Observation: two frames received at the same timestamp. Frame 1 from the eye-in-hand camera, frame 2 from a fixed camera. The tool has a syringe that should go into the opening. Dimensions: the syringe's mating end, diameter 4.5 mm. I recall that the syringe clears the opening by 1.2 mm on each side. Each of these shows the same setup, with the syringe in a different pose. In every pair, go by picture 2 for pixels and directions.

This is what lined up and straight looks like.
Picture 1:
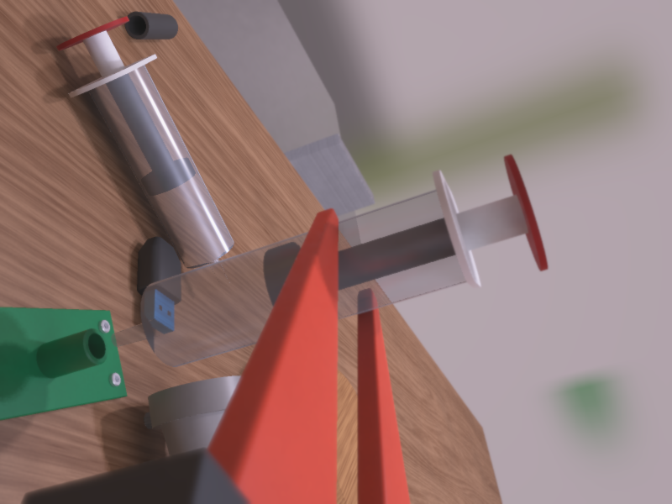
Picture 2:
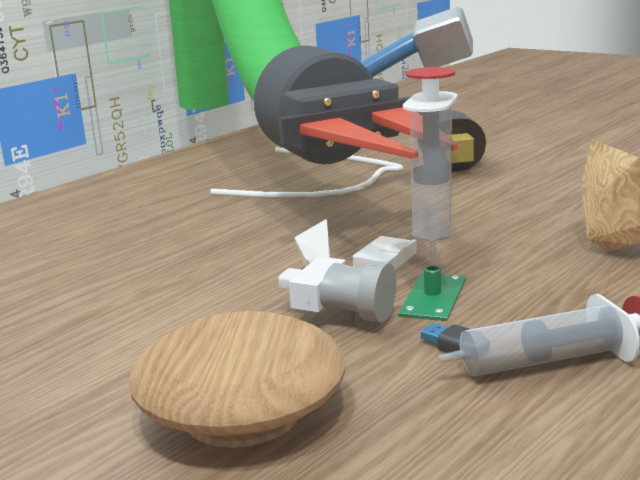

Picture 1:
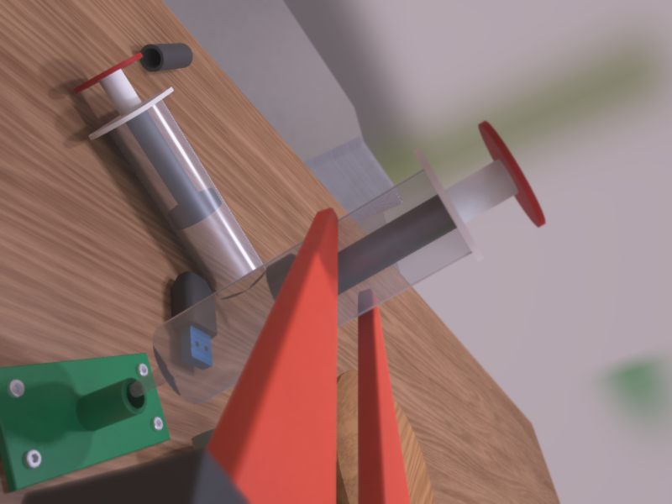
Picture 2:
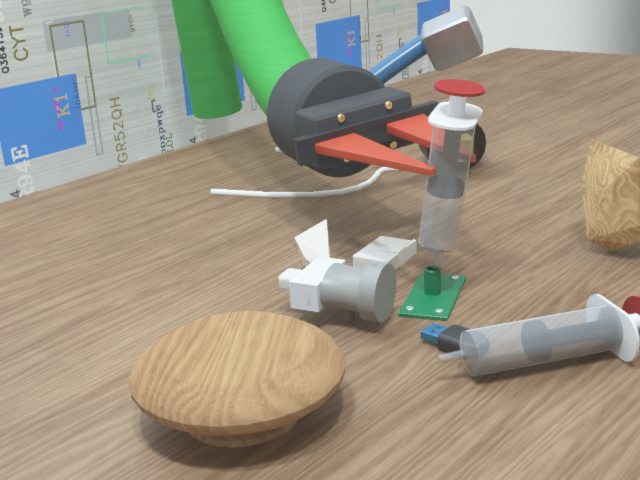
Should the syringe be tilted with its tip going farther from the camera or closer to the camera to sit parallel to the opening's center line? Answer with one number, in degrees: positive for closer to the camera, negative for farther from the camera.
+5
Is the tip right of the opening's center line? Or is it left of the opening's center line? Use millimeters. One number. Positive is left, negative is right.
-1
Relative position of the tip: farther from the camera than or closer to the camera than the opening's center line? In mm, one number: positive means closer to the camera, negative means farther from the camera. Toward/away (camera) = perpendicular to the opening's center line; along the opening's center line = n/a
0
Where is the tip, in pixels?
(434, 267)

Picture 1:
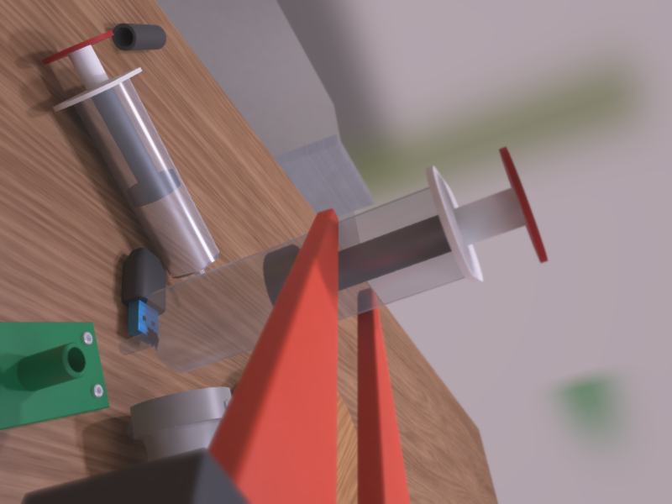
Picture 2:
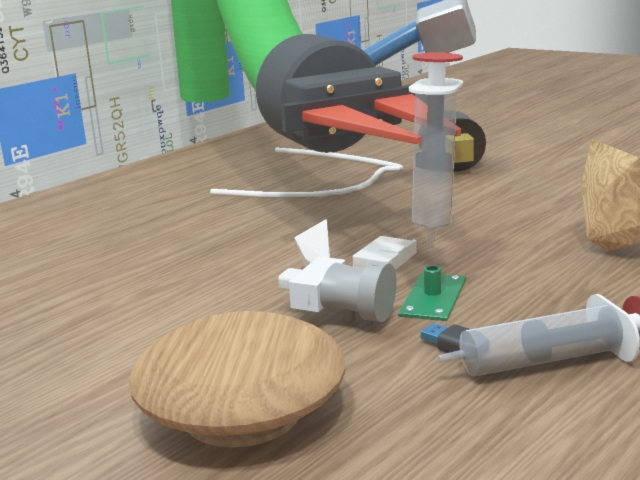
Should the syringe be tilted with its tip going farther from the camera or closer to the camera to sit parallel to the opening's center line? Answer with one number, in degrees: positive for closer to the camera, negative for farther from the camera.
-2
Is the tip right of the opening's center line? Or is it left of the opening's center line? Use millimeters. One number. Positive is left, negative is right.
+1
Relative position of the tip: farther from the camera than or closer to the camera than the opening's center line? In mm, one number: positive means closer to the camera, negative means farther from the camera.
+1
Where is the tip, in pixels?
(430, 246)
